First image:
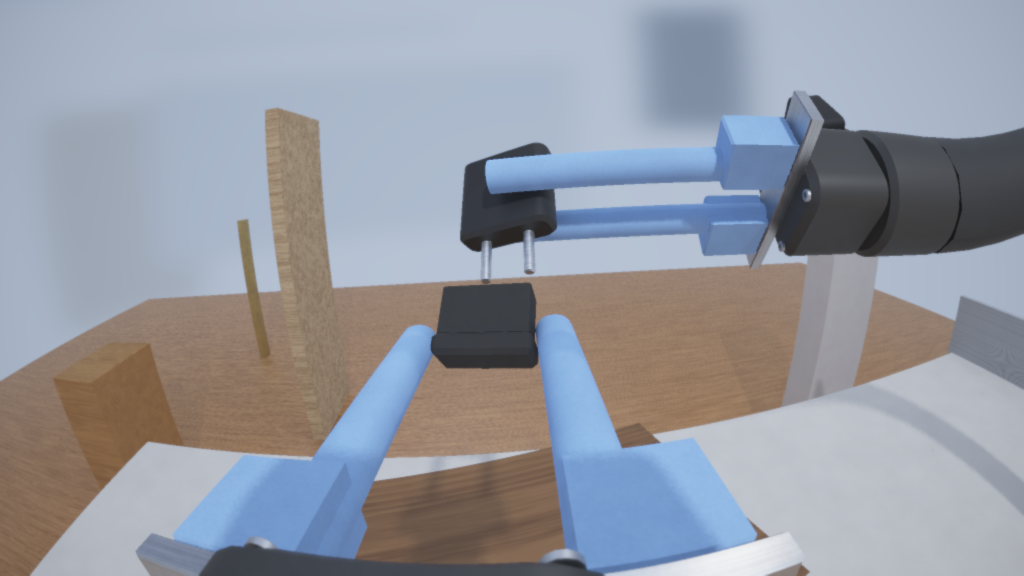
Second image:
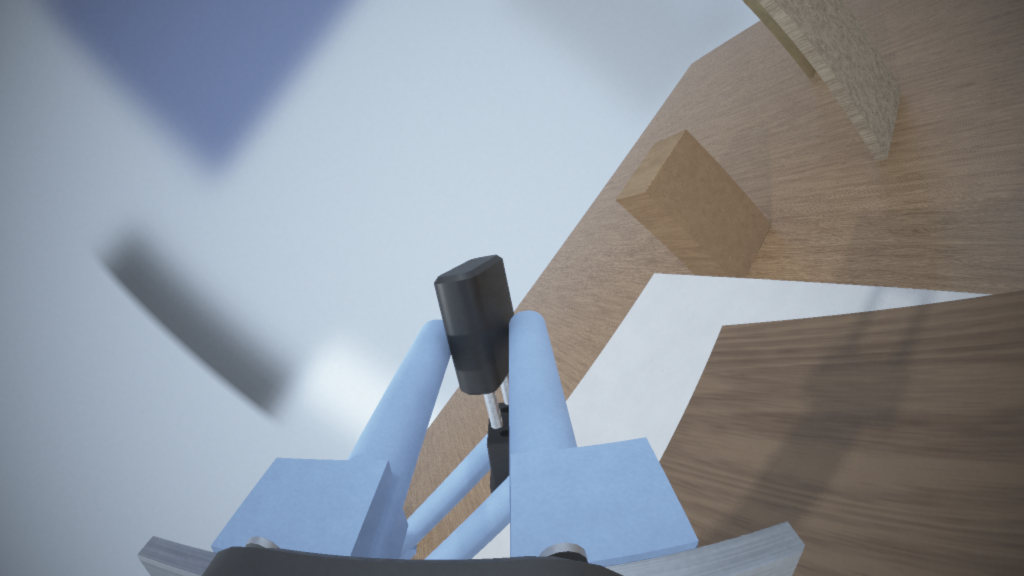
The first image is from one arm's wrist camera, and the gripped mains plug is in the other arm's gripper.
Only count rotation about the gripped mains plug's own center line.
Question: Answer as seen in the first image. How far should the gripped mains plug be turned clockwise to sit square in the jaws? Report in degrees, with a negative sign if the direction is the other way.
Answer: +14
